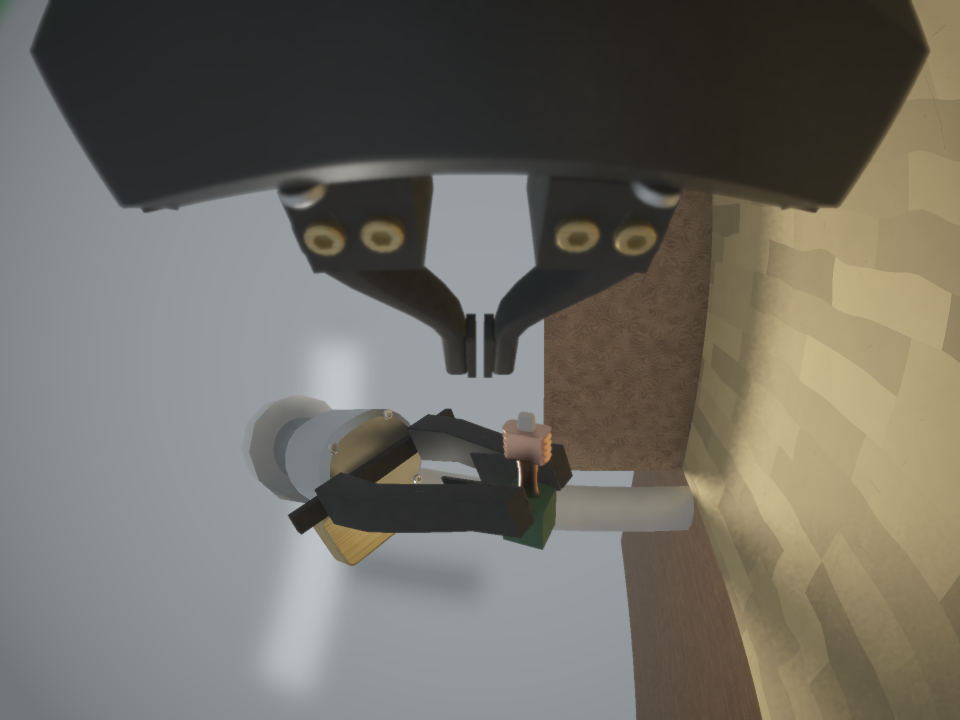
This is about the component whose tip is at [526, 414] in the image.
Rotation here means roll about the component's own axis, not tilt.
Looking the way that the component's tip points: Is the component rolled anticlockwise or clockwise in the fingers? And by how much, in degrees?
Clockwise, 12 degrees
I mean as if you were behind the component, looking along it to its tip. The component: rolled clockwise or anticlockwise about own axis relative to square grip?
Clockwise
